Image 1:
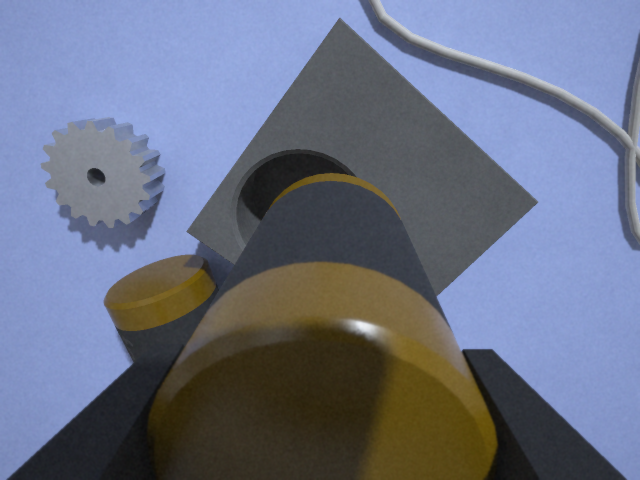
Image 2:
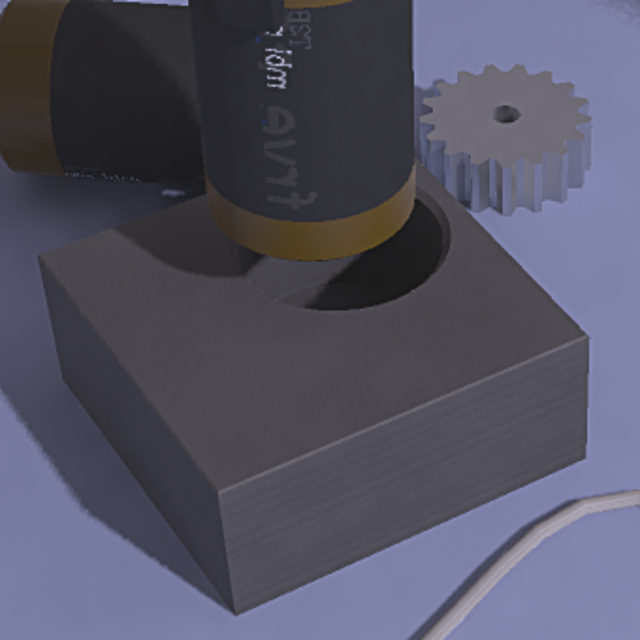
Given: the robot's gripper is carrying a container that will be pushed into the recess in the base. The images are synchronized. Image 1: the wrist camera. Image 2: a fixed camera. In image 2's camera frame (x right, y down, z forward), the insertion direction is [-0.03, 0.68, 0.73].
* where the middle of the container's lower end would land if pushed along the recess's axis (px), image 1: (331, 222)
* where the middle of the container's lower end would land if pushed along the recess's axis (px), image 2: (317, 267)
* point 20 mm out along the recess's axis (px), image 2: (335, 176)
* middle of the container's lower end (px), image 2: (311, 201)
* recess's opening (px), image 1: (300, 220)
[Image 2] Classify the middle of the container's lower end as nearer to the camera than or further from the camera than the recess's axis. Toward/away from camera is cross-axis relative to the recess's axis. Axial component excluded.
nearer
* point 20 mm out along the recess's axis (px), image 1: (296, 238)
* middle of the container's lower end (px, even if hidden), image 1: (331, 242)
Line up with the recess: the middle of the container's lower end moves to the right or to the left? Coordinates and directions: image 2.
right
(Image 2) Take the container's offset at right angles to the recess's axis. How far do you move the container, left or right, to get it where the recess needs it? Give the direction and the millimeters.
6 mm right
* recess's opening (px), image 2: (339, 237)
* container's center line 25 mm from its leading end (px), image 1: (330, 272)
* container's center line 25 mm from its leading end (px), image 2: (307, 119)
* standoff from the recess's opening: 21 mm
